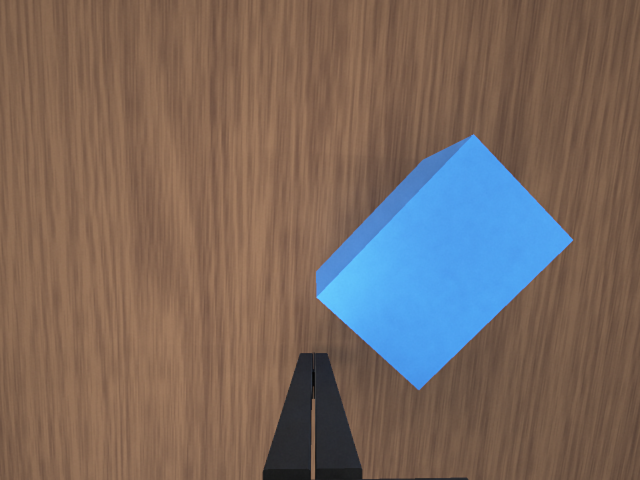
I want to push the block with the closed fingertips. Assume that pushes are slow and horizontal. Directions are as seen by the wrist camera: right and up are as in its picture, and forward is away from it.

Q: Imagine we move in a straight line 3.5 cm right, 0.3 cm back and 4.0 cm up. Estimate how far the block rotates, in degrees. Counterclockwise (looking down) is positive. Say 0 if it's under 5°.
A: 0

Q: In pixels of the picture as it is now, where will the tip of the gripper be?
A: (379, 291)

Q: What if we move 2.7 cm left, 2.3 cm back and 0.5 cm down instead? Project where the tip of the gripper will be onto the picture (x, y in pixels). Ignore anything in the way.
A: (251, 400)

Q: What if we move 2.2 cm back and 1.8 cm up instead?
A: (312, 348)

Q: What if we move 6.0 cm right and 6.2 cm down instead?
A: (425, 479)

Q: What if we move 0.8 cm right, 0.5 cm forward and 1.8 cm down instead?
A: (328, 392)
